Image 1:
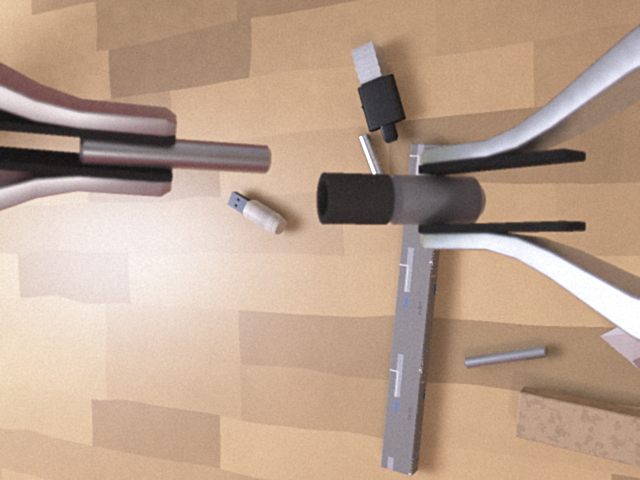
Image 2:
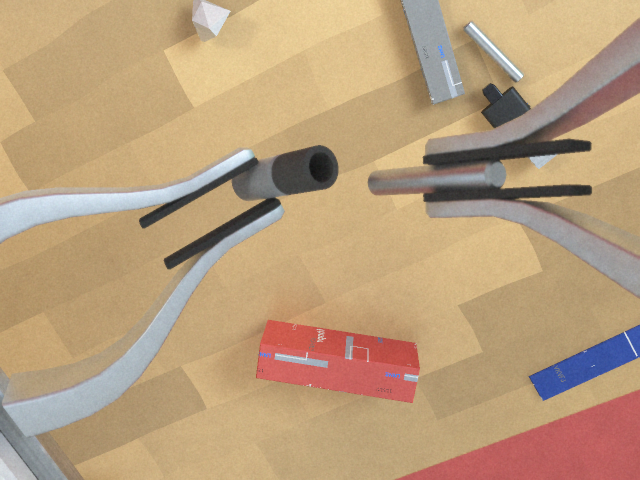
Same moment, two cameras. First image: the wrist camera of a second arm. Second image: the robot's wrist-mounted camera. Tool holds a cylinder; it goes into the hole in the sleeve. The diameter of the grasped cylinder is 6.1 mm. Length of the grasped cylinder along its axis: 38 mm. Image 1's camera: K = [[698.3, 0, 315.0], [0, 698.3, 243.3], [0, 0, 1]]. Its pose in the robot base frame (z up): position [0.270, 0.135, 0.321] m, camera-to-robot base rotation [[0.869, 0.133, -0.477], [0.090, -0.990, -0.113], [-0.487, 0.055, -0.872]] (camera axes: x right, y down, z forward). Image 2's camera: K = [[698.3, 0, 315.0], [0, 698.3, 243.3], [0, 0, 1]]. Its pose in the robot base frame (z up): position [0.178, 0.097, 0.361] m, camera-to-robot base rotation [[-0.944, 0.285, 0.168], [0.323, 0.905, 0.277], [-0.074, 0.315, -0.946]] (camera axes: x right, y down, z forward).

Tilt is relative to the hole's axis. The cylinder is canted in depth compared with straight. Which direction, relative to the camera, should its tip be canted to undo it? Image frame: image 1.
Toward the camera
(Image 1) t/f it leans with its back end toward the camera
true
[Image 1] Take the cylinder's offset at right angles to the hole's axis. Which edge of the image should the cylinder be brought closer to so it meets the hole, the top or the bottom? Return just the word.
bottom
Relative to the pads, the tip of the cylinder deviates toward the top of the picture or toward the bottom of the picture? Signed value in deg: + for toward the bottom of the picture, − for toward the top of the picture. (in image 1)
1
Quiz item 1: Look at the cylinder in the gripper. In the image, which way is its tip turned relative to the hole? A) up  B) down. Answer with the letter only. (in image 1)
B
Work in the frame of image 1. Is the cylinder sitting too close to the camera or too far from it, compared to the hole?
Too far
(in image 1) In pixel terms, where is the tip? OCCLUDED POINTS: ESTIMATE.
(268, 159)
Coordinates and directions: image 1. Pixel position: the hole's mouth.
(323, 198)
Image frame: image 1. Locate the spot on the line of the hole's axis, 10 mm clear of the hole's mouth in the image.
(276, 197)
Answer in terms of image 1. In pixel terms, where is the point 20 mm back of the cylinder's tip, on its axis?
(173, 153)
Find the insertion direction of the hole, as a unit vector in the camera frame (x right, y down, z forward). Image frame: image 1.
[0.97, 0.00, 0.26]
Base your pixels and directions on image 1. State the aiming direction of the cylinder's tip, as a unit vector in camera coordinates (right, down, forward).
[0.94, 0.02, 0.34]
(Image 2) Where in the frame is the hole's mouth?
(321, 167)
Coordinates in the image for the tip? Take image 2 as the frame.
(375, 183)
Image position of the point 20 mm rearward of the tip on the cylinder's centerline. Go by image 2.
(433, 178)
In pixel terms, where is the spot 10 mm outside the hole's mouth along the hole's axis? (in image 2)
(347, 162)
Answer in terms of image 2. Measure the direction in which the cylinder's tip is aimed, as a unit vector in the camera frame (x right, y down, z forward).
[-0.56, -0.03, 0.83]
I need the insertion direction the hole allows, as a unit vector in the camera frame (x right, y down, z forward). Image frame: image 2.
[-0.61, 0.04, 0.80]
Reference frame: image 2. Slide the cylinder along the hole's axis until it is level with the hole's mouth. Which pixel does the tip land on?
(347, 187)
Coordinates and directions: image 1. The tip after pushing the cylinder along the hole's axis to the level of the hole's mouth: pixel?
(317, 161)
